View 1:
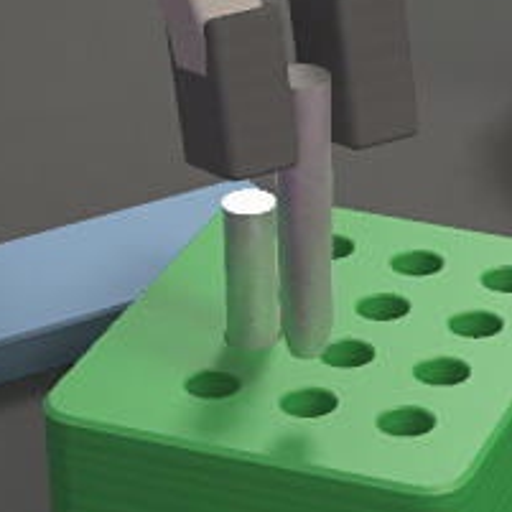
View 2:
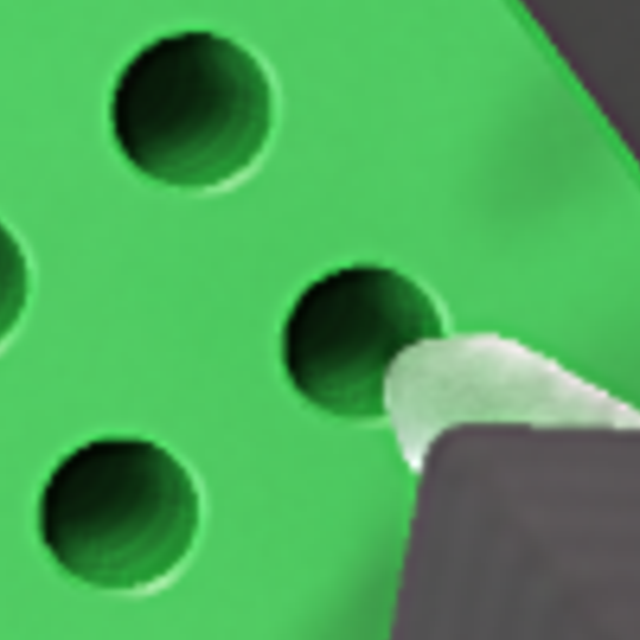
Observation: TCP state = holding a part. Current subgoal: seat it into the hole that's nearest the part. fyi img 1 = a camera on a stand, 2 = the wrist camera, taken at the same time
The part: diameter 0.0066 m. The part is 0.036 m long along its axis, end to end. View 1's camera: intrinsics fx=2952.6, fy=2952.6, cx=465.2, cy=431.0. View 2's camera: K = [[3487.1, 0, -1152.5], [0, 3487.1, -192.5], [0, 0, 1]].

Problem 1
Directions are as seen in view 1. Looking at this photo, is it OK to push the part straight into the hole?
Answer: Yes. It's lined up and straight, so slide it straight in.
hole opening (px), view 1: [308, 401]
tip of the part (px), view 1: [307, 350]
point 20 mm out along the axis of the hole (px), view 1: [305, 258]
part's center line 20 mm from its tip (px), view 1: [304, 203]
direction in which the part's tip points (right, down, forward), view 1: [-0.01, 0.85, 0.53]
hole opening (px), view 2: [366, 344]
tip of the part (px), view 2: [437, 390]
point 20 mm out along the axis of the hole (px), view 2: [577, 478]
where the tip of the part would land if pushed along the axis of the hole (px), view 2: [366, 345]
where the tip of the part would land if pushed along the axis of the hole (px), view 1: [308, 401]
